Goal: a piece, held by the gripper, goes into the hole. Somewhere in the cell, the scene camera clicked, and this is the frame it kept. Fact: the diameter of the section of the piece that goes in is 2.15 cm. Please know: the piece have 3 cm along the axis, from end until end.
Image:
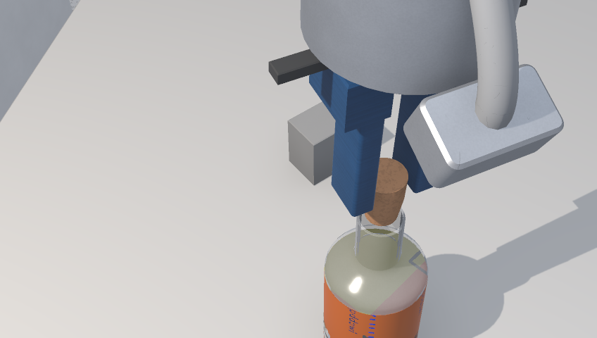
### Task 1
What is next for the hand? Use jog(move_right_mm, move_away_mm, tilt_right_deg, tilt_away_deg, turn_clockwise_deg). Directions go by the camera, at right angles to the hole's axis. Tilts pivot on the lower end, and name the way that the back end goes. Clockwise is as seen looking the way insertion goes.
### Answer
jog(0.1, -0.2, 0, 0, 0)

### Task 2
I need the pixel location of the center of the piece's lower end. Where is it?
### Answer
x=381, y=212

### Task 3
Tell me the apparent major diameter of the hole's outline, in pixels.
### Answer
44 px

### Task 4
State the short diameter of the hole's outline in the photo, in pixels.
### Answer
34 px

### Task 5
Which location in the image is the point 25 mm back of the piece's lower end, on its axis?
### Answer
x=384, y=181

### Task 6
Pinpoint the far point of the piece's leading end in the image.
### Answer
x=382, y=200

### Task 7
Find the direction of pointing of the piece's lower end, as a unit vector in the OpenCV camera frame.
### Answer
[0.02, 0.65, 0.76]

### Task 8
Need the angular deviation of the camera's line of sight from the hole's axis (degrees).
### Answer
37°

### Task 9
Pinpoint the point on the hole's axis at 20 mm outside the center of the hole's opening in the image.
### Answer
x=383, y=192

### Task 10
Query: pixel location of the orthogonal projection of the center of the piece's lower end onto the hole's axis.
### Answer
x=381, y=213

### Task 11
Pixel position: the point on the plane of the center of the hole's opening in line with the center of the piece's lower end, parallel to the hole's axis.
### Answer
x=380, y=216

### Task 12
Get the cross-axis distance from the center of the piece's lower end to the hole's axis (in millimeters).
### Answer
0.2 mm
